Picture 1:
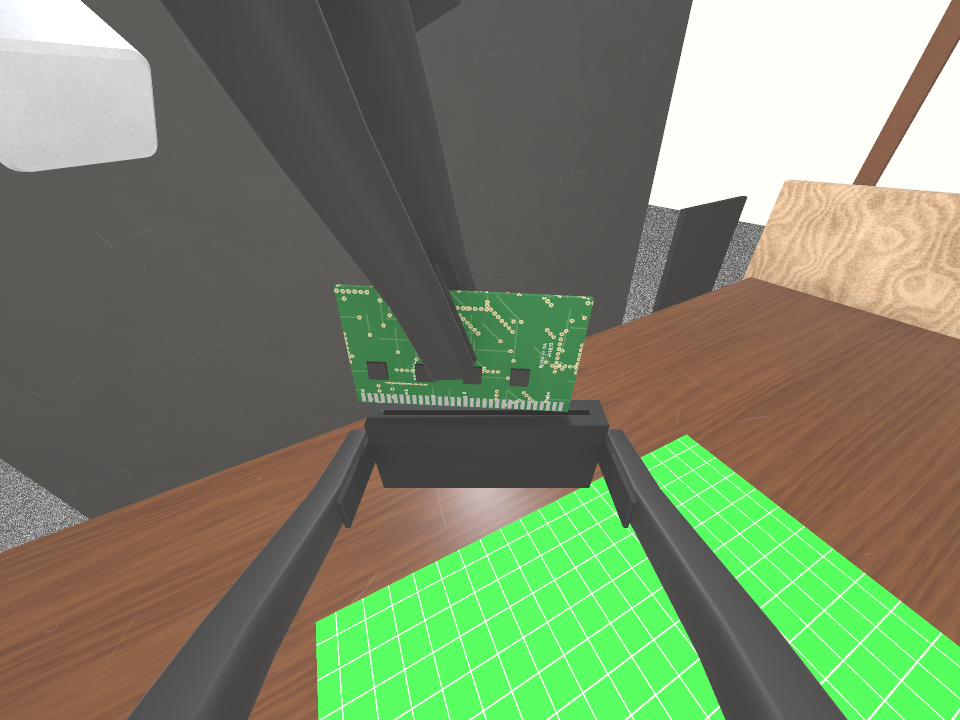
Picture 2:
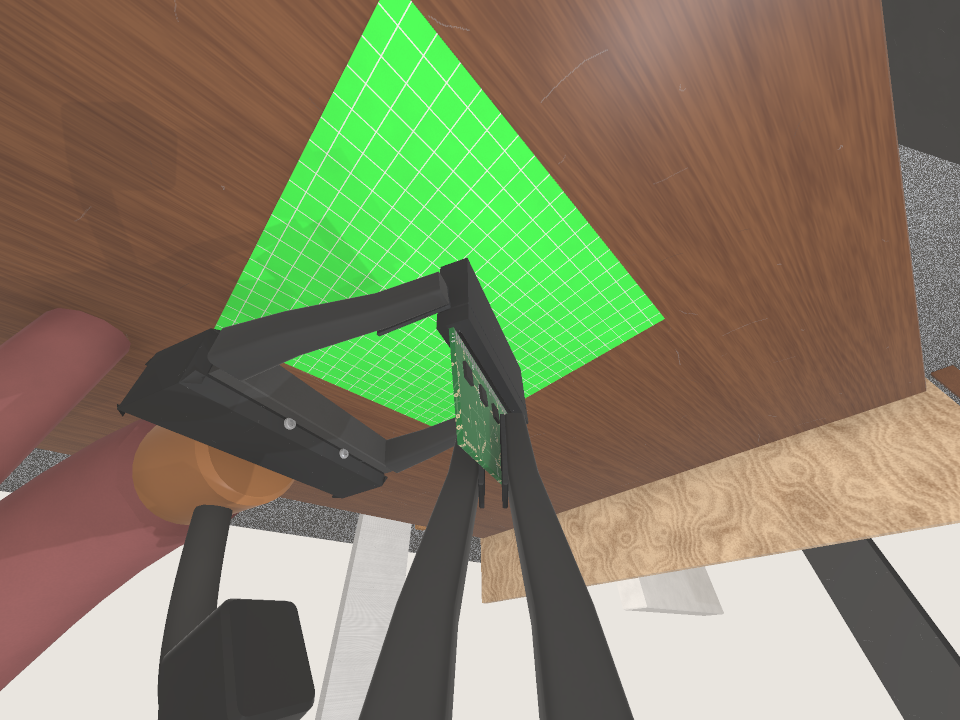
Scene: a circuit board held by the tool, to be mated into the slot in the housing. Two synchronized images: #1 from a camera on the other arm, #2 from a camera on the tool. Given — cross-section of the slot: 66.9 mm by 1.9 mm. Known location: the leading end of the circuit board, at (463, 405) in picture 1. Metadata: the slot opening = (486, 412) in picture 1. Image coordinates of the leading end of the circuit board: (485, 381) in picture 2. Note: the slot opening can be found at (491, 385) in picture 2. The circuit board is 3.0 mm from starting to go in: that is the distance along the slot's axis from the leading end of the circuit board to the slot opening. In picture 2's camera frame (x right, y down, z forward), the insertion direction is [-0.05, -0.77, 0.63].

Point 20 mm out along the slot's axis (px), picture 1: (486, 363)
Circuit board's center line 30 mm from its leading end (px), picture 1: (463, 320)
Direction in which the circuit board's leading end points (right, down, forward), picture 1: [-0.04, 0.84, 0.53]
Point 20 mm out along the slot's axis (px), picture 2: (494, 430)
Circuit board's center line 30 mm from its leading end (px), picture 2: (497, 456)
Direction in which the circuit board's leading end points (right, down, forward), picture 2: [-0.13, -0.78, 0.61]
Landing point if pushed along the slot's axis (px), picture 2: (485, 375)
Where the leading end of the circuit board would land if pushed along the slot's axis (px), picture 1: (463, 412)
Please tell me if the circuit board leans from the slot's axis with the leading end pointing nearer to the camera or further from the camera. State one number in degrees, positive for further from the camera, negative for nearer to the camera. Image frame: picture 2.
-1
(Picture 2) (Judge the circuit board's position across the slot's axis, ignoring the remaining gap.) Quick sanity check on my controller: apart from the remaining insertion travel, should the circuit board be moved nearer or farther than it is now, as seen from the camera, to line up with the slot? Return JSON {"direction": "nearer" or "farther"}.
{"direction": "farther"}
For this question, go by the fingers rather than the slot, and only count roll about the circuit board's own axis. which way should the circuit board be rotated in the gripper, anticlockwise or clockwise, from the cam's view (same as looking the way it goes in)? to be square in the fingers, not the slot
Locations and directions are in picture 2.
clockwise
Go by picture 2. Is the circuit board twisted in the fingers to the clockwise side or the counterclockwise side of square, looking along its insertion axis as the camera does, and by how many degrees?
the counterclockwise side, 18 degrees
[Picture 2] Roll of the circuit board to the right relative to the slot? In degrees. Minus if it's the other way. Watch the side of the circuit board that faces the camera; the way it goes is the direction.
+1
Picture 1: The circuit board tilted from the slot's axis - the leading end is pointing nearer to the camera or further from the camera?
Nearer
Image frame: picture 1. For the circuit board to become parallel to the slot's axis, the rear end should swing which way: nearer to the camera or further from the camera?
Nearer
